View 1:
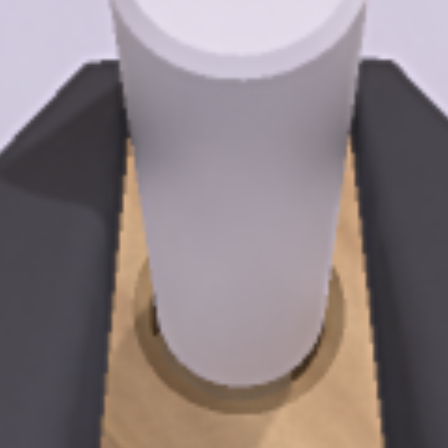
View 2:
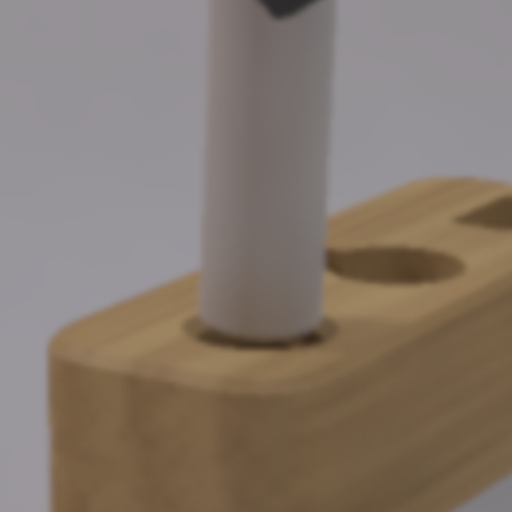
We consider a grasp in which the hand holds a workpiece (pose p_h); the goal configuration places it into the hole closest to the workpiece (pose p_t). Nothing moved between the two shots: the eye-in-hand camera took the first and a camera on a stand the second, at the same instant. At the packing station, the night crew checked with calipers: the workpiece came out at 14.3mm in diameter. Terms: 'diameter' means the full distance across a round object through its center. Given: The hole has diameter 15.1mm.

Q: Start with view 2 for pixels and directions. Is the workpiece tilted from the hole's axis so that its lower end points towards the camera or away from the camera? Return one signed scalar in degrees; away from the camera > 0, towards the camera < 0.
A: 5

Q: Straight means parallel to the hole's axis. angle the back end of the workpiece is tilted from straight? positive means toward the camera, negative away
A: +5°

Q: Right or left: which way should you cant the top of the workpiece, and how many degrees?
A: Left, 2 degrees

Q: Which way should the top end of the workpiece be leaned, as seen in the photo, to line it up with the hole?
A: Left

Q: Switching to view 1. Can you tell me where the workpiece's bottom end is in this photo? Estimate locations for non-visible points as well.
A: [241, 306]

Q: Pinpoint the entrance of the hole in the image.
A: [239, 308]

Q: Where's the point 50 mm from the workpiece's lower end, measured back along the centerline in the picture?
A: [239, 71]

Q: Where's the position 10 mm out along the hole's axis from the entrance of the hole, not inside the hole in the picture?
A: [251, 273]

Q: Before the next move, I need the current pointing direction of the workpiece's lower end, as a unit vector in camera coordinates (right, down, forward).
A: [-0.02, 0.43, 0.90]

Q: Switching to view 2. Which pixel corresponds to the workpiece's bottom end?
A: [260, 321]

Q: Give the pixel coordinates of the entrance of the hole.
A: [260, 327]

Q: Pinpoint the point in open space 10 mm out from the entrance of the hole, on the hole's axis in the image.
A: [261, 244]

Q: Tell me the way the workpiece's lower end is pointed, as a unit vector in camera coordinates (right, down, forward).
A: [-0.07, 0.92, 0.39]

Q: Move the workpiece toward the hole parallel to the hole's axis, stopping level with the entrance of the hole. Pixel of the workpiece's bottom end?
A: [260, 327]

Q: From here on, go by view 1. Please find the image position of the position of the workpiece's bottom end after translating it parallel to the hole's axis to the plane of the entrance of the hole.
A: [240, 308]

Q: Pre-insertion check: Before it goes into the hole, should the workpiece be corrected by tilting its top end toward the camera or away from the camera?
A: Its top end should be tilted 2° away from the camera.
